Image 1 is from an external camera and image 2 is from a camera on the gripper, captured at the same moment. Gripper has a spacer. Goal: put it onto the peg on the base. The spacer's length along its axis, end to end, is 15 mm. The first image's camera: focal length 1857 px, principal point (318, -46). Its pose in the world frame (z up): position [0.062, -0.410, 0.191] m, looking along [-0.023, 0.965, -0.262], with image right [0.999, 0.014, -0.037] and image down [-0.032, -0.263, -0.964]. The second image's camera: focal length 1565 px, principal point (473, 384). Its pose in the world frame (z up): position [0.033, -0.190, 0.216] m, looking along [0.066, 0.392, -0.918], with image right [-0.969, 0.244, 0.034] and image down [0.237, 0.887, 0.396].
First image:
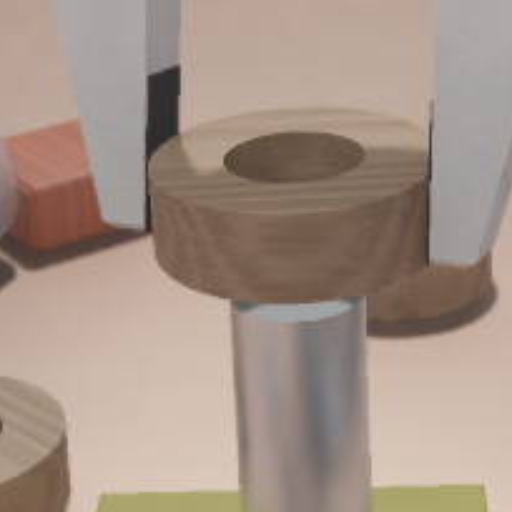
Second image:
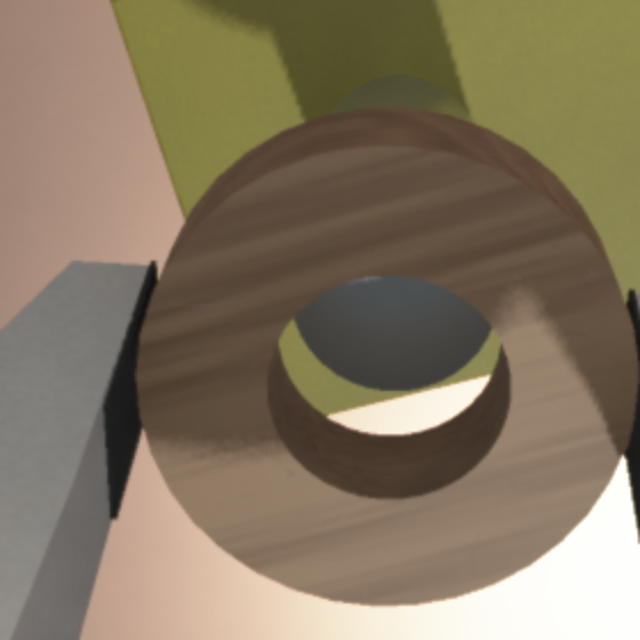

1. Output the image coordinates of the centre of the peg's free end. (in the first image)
(296, 291)
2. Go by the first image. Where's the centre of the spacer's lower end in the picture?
(298, 241)
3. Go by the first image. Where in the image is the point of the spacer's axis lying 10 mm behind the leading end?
(295, 183)
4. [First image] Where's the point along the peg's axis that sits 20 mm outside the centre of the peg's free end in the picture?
(291, 175)
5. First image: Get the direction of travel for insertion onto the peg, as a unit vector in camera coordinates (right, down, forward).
[0.04, 0.96, 0.26]
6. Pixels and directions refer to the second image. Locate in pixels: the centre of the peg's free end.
(394, 295)
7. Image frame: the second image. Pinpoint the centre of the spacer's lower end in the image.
(390, 333)
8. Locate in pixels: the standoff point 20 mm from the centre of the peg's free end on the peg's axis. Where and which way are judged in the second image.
(392, 369)
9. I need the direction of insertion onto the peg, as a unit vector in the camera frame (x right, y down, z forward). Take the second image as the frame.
[-0.03, -0.40, 0.92]
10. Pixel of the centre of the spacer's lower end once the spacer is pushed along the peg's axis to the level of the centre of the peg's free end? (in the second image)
(391, 304)
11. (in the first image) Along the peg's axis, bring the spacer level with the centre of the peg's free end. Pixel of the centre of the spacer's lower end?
(300, 288)
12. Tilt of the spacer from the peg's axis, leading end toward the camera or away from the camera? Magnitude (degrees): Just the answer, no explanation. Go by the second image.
0.0°
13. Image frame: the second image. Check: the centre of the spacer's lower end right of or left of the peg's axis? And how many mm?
0 mm
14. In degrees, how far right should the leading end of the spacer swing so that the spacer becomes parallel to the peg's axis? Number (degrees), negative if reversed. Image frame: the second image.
0.7
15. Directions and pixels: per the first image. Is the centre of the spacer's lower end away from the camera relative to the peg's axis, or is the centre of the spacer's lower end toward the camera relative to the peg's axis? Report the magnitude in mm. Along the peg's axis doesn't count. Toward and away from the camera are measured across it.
Away, 1 mm
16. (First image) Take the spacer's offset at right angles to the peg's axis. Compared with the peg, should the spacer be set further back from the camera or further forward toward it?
Further forward
